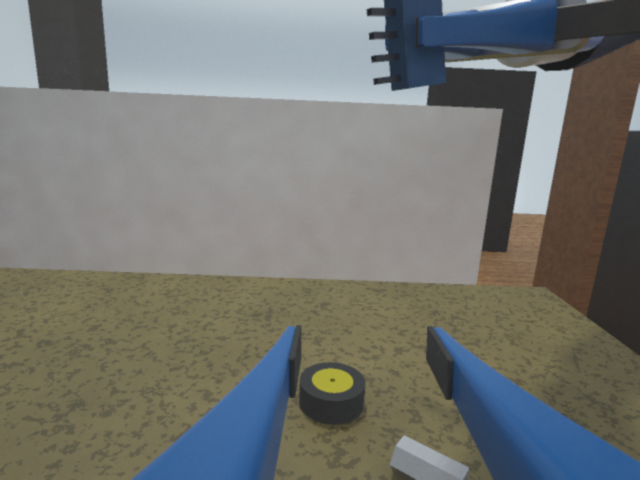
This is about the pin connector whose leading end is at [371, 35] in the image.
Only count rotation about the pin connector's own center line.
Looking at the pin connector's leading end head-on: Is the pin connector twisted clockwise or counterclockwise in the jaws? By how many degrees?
5° counterclockwise
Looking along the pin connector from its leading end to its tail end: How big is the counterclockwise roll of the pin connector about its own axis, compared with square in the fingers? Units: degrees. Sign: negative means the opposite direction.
5
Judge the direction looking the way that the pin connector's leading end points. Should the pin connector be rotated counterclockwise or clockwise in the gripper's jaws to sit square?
counterclockwise
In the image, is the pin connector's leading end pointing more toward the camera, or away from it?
toward
